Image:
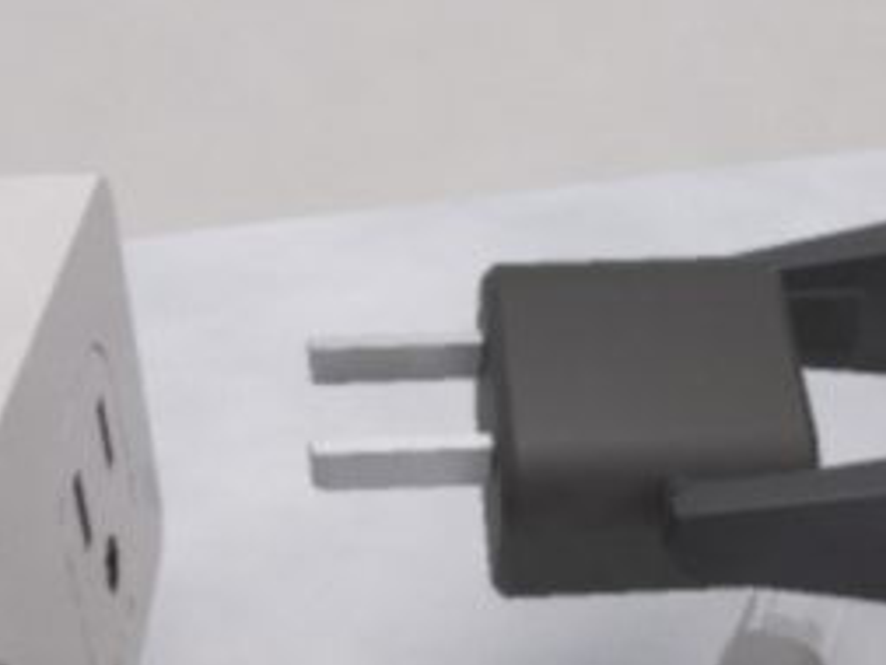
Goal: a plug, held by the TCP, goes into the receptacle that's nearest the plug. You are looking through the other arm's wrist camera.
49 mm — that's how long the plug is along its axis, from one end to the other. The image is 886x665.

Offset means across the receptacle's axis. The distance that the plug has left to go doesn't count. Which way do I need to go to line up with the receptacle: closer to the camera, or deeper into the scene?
Closer to the camera.
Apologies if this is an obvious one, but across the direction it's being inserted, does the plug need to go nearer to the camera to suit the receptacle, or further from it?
nearer
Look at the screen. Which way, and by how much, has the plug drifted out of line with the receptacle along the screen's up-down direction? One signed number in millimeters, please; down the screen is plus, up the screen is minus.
-6.9 mm
